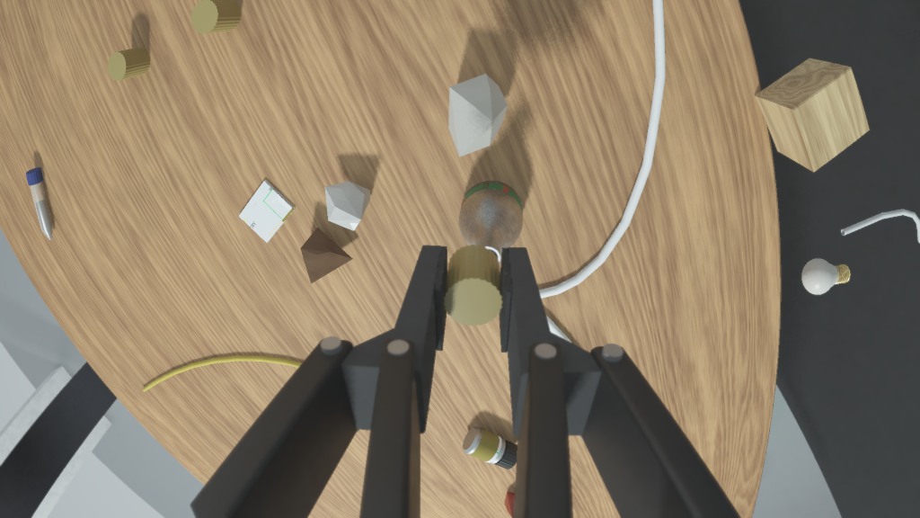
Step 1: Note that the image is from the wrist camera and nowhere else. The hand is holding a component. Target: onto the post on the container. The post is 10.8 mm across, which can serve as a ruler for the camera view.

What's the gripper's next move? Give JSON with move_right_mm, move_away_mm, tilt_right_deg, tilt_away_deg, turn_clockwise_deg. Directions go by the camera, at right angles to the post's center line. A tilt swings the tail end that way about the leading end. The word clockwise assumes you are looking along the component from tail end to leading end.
{"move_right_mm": 4.6, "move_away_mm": 10.4, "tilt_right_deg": -3, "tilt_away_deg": 0, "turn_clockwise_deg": 0}
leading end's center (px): (473, 267)
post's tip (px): (487, 258)
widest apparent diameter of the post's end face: 27 px
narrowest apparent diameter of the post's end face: 23 px
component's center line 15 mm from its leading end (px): (473, 291)
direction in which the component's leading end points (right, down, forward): [0.04, -0.49, 0.87]
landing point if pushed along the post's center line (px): (478, 234)
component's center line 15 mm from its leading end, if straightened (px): (470, 291)
